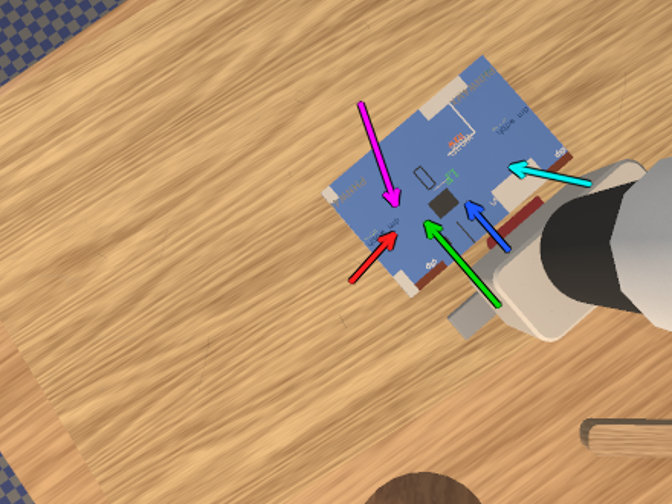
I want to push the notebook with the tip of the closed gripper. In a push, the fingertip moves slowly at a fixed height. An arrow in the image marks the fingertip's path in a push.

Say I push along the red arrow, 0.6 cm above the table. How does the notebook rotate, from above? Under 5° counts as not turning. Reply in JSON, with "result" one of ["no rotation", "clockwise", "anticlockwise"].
{"result": "no rotation"}
